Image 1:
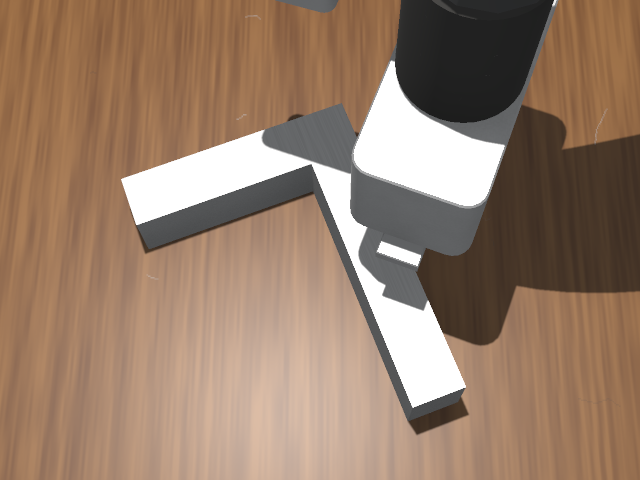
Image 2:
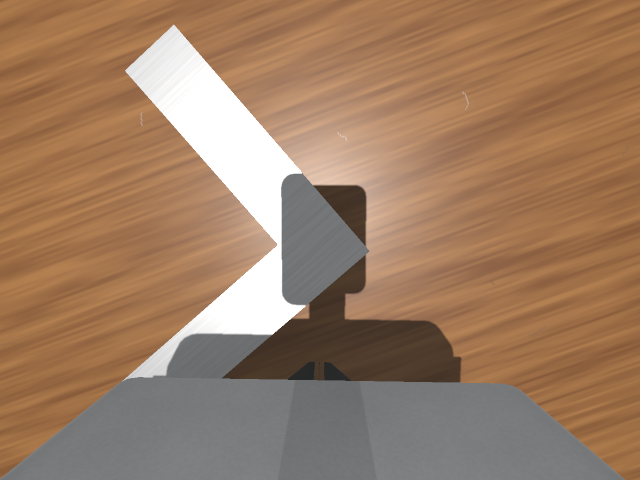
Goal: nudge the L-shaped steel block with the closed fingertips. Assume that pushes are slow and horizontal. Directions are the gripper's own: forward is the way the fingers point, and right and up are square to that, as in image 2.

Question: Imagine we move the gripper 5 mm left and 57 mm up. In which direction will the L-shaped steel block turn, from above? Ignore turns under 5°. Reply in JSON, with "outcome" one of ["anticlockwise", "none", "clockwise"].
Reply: {"outcome": "anticlockwise"}

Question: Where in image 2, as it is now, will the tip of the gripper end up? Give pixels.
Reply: [310, 243]
